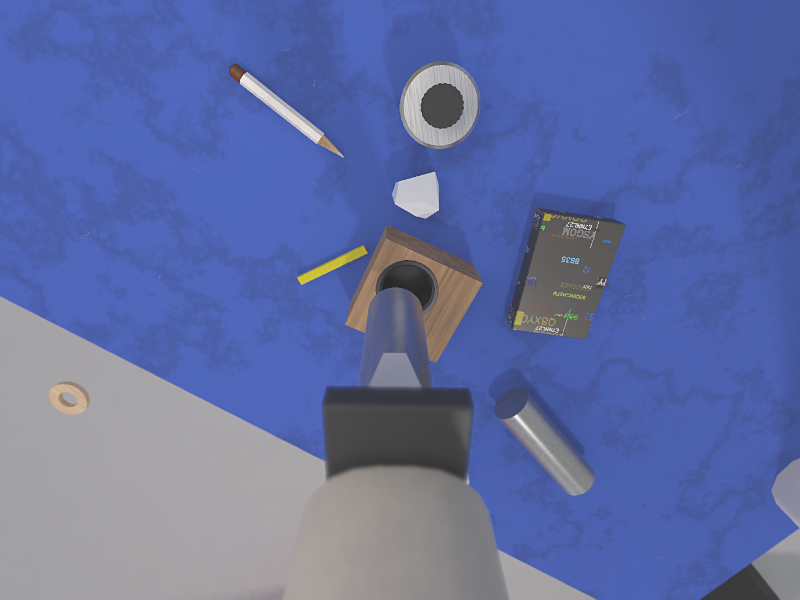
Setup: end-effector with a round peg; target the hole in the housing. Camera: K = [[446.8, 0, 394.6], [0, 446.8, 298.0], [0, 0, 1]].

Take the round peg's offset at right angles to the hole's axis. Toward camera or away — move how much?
2.1 mm away from the camera.
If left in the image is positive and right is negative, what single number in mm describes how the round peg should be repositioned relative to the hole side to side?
-7.7 mm
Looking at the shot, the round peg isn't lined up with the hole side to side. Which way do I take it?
Right
